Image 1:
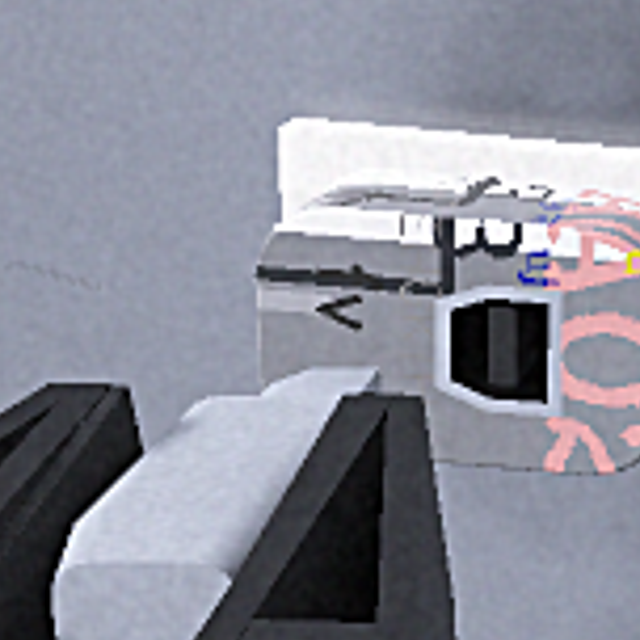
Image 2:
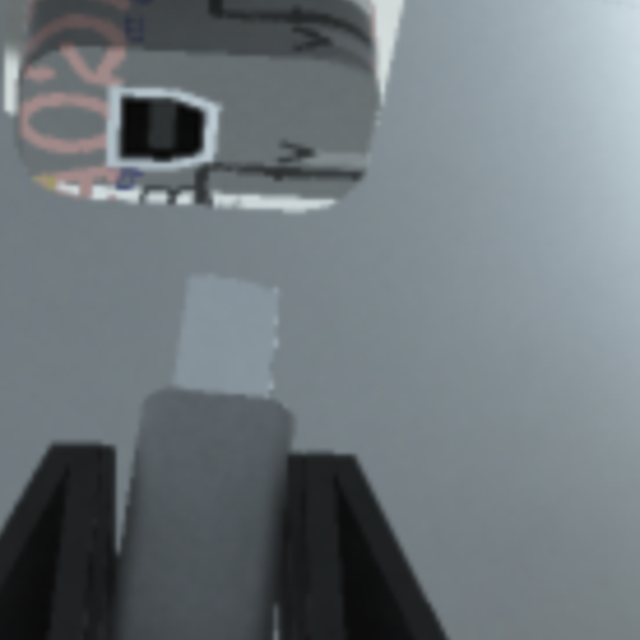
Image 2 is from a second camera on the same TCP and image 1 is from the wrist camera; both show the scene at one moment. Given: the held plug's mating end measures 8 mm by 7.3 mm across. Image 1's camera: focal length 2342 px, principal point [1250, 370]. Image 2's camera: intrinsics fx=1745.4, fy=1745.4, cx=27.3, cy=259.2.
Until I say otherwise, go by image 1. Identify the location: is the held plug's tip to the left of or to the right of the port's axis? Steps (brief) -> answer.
Leading end at [329, 421], port at [499, 349]
Gap along the axis ≈ 19.0 mm
Pushed straight in, it lands at [413, 338]
Its miss has a component of 84.9 px left
Scale that way ≈ 12.92 px/mm
Offset = 84.9 / 12.92 = 6.6 mm
So: Left

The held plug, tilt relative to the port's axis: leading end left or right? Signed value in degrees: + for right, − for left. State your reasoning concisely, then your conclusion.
Leading end at [329, 421]
30 mm back along its center line: [200, 581]
If it were straight, that would be at [154, 595]
The difference has a component of 46.9 px right
At about 17.41 px/mm, that's 46.9 / 17.41 = 2.7 mm
Its tail end leans asin(2.7 / 30) = 5° that way, so its leading end points left
So: -5

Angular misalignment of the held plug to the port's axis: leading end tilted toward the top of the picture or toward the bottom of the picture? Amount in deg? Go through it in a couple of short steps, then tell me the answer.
Leading end at [329, 421]
30 mm back along its center line: [200, 581]
If it were straight, that would be at [154, 595]
The difference has a component of 13.0 px toward the top of the picture
At about 15.98 px/mm, that's 13.0 / 15.98 = 0.8 mm
Its tail end leans asin(0.8 / 30) = 2° that way, so its leading end points toward the bottom of the picture
So: 2° down

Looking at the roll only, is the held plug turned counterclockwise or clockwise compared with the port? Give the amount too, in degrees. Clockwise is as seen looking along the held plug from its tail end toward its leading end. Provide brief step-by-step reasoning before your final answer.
Across its leading end, its midline runs from [275, 420] to [383, 421]
Matched to the port, that would run from [275, 418] to [383, 424]
So it's rolled about 3° counterclockwise
So: 3° counterclockwise

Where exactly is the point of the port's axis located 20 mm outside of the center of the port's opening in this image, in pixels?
[421, 437]

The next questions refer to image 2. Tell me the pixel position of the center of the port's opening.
[162, 129]

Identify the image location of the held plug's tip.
[233, 306]

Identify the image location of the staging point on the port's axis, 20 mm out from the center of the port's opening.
[152, 307]

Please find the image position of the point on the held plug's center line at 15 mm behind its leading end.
[213, 462]

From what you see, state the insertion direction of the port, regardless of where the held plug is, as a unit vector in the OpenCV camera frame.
[0.09, -0.78, 0.62]

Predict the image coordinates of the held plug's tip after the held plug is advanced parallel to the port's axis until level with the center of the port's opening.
[236, 136]

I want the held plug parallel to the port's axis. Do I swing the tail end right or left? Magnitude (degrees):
5° right

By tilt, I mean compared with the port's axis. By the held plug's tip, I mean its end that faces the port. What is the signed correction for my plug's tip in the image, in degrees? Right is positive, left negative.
-5°
